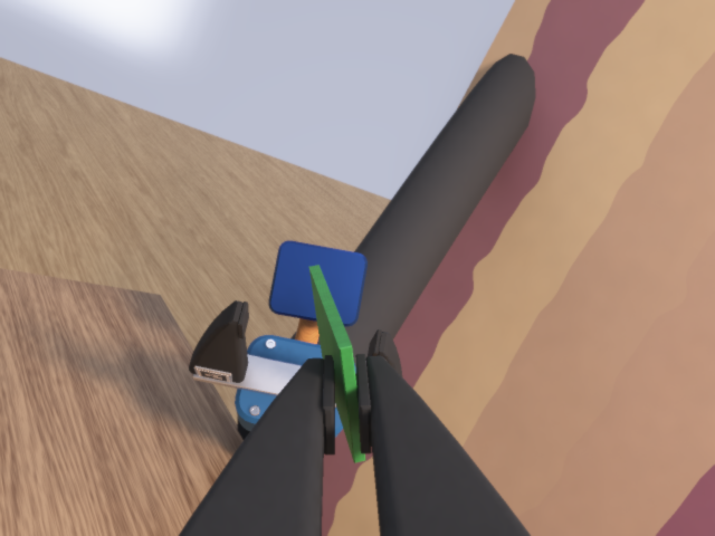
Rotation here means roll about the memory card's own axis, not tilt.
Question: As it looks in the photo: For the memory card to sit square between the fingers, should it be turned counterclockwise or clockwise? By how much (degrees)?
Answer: 5 degrees clockwise
